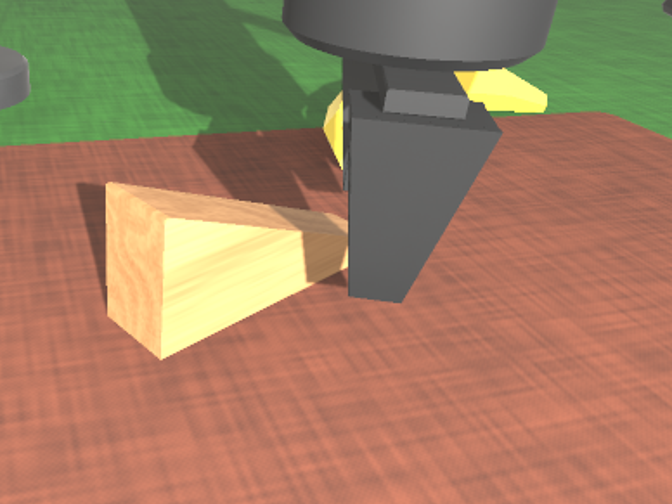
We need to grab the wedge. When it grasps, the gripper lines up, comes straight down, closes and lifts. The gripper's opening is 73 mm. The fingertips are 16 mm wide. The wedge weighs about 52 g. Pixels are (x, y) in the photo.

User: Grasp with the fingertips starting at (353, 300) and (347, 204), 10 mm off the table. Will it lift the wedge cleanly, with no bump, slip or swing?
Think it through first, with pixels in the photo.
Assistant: Way in: clear.
The fingers overlap it by 8 mm from their tips.
They meet a corner or a slope.
That's too steep for friction to hold.
Answer: No.
